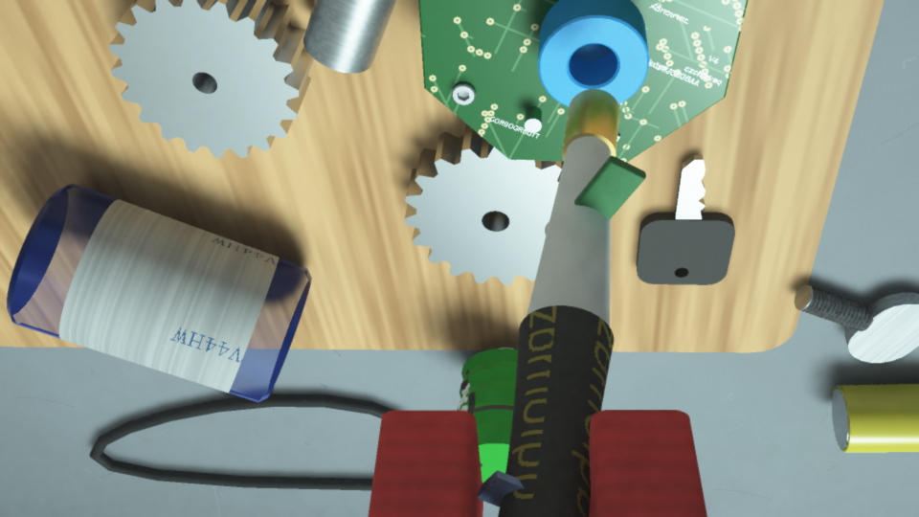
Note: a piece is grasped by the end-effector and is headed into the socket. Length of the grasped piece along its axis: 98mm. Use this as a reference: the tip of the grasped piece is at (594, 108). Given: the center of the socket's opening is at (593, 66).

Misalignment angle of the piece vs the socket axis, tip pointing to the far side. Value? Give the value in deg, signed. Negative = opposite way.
0
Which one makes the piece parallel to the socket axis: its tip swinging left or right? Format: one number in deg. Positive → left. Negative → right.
5
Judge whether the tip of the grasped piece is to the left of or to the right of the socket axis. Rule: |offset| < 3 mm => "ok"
ok
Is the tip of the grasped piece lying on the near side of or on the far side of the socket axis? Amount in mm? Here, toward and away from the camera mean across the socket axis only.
Near side, 2.5 mm
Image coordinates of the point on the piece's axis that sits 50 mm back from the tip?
(567, 327)
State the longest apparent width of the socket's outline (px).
49 px
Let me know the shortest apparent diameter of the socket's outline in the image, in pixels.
42 px
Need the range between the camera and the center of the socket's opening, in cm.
16.6 cm
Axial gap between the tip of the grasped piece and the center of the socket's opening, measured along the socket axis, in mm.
17.8 mm
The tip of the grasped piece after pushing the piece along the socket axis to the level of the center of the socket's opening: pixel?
(592, 54)
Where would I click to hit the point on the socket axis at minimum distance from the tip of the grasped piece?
(594, 120)
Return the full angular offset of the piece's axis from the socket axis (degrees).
5°
